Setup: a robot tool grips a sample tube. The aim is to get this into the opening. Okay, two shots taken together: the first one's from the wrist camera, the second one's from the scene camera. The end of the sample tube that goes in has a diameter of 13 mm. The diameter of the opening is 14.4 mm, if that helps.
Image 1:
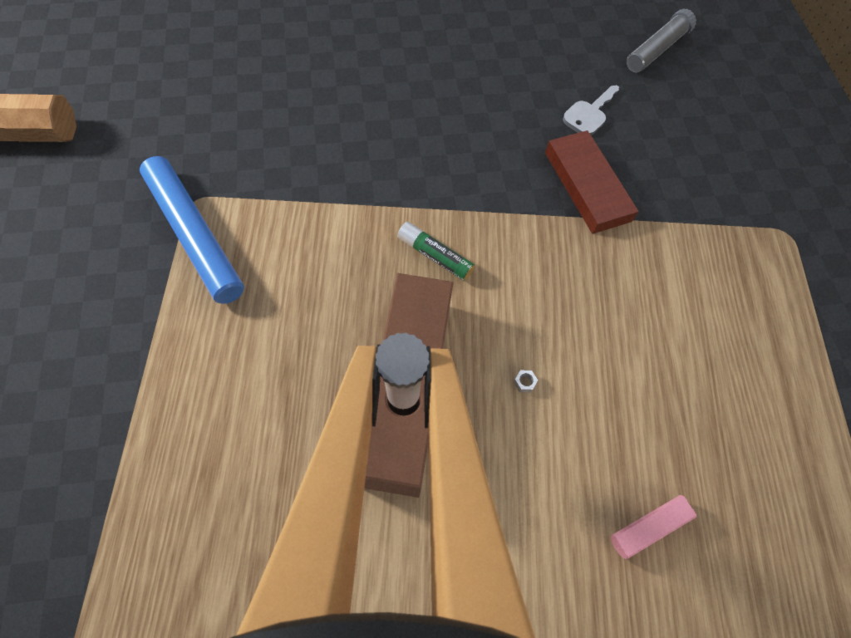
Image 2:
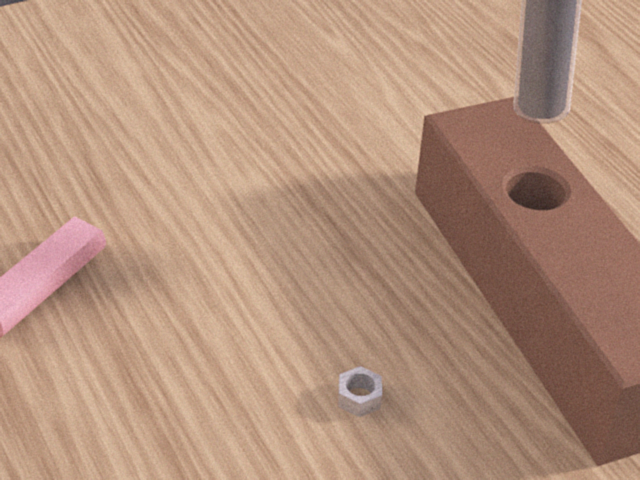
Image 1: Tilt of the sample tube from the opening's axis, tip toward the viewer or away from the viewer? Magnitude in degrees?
Away, 8°
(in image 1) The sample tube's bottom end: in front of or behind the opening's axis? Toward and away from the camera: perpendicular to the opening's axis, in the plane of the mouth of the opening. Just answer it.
In front
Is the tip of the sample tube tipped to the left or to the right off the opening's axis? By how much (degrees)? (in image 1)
0°
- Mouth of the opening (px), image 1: [404, 398]
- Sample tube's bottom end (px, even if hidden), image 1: [403, 393]
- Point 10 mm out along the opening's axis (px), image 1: [404, 391]
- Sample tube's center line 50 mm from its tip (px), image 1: [402, 365]
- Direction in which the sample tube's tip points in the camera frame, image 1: [-0.03, 0.30, 0.95]
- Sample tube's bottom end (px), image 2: [541, 111]
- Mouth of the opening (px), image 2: [536, 187]
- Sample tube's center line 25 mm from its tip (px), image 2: [550, 12]
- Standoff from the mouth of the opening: 20 mm
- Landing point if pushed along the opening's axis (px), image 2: [527, 177]
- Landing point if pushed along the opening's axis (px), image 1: [402, 407]
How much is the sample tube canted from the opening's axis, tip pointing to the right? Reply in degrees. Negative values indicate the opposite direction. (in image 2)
5
